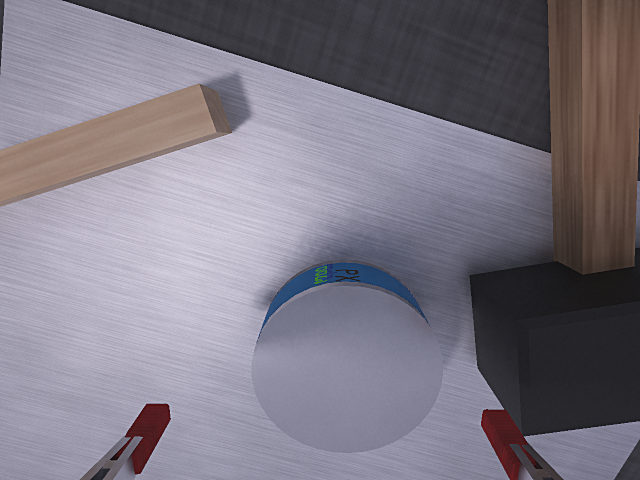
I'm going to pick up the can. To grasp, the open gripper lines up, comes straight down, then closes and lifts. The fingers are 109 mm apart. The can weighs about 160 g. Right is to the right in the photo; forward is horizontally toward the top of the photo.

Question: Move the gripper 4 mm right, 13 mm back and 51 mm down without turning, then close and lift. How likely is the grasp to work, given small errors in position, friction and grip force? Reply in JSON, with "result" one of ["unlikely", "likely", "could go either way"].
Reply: {"result": "likely"}

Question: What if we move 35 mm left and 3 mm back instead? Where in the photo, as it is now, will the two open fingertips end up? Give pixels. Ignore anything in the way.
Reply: [75, 417] and [381, 422]
